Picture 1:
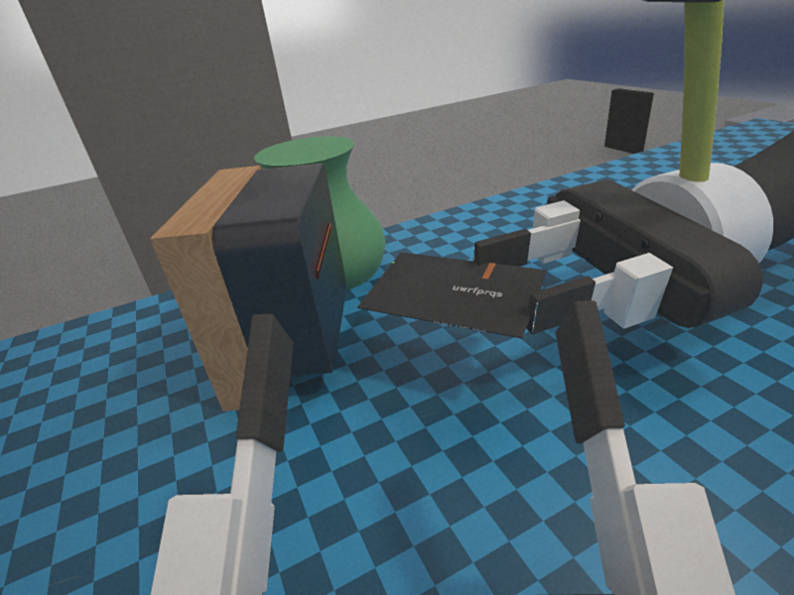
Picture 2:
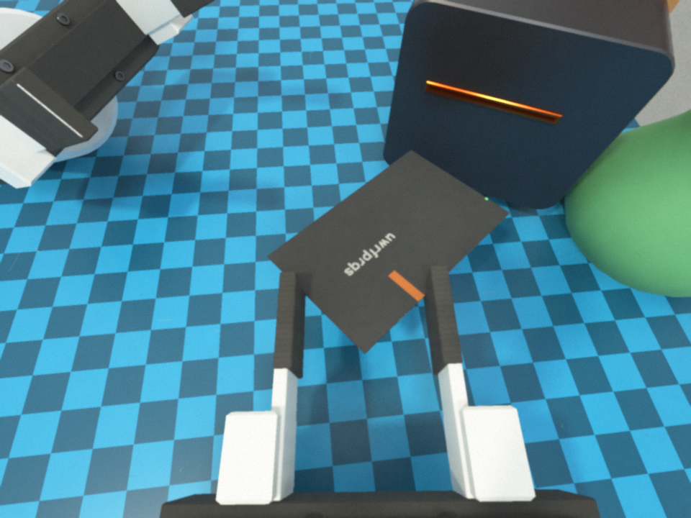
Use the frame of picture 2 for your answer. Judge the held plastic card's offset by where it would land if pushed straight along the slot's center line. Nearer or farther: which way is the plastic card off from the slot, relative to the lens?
Farther
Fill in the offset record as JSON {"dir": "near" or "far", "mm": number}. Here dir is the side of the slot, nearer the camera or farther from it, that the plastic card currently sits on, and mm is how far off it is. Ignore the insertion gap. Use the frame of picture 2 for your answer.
{"dir": "far", "mm": 19.9}
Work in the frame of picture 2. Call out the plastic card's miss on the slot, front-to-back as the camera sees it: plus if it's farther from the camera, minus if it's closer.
+19.9 mm
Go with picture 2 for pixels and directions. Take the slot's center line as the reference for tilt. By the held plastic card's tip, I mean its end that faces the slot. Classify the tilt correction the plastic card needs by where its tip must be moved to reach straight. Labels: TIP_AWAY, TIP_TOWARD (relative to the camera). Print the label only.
TIP_TOWARD
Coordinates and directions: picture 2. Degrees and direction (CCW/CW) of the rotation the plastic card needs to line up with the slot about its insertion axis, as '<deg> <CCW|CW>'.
5 CW
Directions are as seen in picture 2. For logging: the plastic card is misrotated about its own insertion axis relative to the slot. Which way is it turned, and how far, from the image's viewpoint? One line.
counterclockwise 5 degrees
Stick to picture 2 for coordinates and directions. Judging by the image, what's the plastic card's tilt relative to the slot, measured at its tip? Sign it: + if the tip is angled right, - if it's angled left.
26°
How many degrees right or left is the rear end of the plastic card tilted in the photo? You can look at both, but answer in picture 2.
26° left.
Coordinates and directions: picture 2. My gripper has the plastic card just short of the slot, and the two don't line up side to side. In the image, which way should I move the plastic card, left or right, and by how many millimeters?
Right, 5.4 mm
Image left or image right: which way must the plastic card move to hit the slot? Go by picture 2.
Image right
